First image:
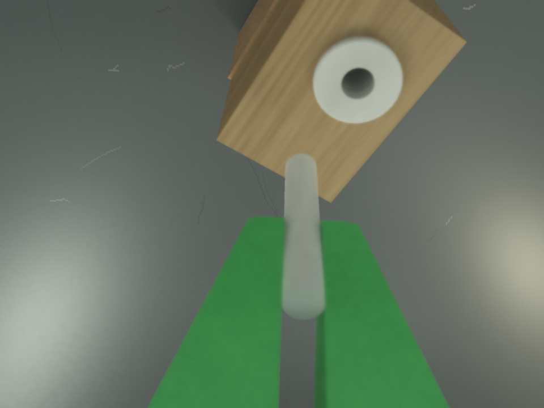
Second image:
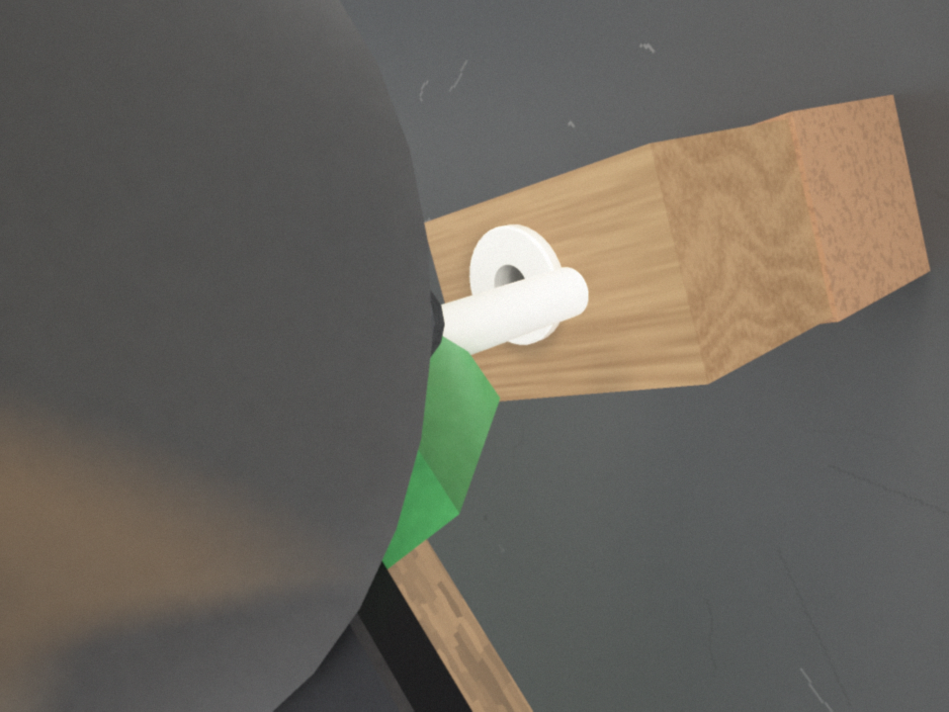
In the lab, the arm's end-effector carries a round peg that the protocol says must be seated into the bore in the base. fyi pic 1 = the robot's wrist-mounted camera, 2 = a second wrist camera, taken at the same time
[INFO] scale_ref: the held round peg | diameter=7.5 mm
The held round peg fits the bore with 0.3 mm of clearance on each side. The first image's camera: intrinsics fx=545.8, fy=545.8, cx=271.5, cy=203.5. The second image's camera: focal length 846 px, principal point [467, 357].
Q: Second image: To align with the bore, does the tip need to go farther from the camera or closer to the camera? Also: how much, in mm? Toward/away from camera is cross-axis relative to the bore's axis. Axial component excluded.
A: Farther, 21.6 mm

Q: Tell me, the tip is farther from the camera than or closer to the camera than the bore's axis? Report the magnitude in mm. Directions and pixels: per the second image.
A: Closer, 21.6 mm
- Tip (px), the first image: [300, 166]
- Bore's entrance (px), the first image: [357, 83]
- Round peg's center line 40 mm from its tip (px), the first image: [303, 279]
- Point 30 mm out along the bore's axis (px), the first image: [372, 144]
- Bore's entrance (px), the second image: [510, 286]
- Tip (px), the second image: [568, 292]
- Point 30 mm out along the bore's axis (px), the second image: [377, 328]
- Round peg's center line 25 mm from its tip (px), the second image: [446, 333]
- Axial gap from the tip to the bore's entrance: 10.1 mm
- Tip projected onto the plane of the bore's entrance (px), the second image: [609, 278]
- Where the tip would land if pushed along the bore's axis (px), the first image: [300, 146]

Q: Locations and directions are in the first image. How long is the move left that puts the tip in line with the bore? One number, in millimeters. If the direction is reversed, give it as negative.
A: -15.9

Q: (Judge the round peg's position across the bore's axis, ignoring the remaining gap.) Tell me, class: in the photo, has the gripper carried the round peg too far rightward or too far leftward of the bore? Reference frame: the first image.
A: It has carried it too far leftward.
